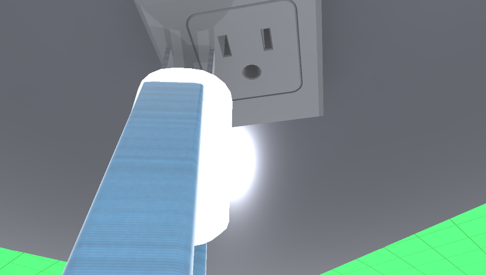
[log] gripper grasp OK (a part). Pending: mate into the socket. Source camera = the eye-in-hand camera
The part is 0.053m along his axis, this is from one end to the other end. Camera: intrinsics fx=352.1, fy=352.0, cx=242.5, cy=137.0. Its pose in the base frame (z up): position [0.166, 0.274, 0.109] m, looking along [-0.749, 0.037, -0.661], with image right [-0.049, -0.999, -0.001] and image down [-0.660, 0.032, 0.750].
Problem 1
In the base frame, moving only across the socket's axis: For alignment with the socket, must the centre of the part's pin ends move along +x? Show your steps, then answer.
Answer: Move right ≈ 17.1 mm, along [-0.15, -0.99, 0.00]
Move farther from the camera ≈ -5.8 mm, along [-0.99, 0.15, 0.00]
x: 17.1 × -0.15 + -5.8 × -0.99 = 3.2 mm
Answer: yes
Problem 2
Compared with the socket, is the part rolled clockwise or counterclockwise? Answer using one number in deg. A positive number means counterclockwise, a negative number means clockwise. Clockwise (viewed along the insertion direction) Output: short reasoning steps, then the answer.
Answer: Across its tip, its midline runs from (169, 69) to (214, 70)
Matched to the socket, that would run from (170, 73) to (214, 66)
So it's rolled about 13° clockwise
Answer: -13
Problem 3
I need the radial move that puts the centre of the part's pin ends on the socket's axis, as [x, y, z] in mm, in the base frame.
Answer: [3.0, -17.8, 0.0]
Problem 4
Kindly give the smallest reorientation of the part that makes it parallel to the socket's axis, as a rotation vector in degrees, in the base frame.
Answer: [0, 0, 0]
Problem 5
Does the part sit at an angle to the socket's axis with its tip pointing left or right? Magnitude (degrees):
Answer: 0 degrees
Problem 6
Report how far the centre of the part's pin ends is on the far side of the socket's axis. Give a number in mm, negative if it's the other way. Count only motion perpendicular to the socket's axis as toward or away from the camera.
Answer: 5.8
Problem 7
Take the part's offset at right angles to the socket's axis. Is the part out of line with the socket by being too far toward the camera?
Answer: No
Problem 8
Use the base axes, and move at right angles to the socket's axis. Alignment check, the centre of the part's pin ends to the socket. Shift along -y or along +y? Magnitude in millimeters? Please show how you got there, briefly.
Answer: Move right ≈ 17.1 mm, along [-0.15, -0.99, 0.00]
Move farther from the camera ≈ -5.8 mm, along [-0.99, 0.15, 0.00]
y: 17.1 × -0.99 + -5.8 × 0.15 = -17.8 mm
Answer: -y, 17.8 mm
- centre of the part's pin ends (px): (192, 69)
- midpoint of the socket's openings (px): (248, 57)
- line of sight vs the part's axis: 38 degrees
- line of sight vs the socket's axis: 36 degrees
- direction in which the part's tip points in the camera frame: [0.00, -0.75, 0.66]
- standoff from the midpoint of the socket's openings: 1.2 mm
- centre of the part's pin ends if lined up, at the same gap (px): (248, 59)
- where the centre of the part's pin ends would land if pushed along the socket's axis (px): (192, 67)
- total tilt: 0 degrees
